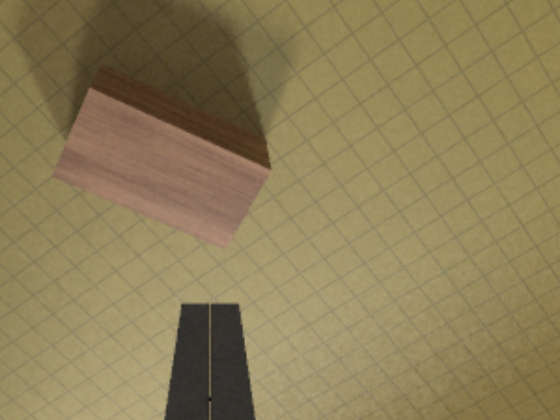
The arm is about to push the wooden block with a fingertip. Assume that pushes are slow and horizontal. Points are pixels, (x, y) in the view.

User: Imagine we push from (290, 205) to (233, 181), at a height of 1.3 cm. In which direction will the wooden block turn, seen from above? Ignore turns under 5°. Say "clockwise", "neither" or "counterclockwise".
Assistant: neither
